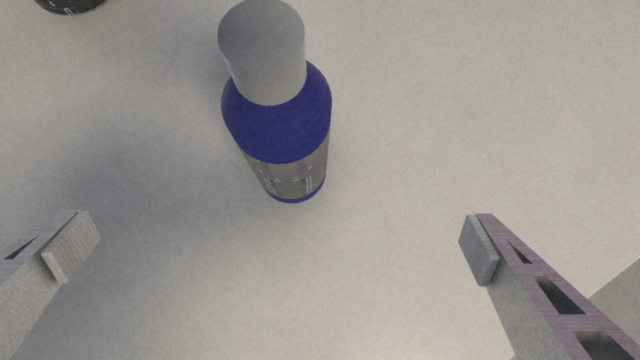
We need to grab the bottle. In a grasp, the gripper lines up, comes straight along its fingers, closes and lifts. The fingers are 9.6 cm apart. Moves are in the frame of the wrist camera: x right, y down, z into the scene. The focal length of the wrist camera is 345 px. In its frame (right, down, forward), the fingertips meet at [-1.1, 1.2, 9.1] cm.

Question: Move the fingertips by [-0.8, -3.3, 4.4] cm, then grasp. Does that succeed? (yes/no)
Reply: no

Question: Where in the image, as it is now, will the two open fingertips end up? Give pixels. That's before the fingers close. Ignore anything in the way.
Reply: [148, 124] and [393, 126]

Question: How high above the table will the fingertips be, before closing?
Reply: 11.7 cm

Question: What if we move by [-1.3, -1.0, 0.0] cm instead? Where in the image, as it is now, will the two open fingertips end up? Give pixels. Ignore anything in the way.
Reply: [47, 187] and [414, 191]

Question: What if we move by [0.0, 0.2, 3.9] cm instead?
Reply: [162, 216] and [419, 218]

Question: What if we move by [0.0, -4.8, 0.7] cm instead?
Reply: [111, 50] and [451, 54]

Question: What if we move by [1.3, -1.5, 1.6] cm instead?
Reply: [173, 170] and [482, 173]
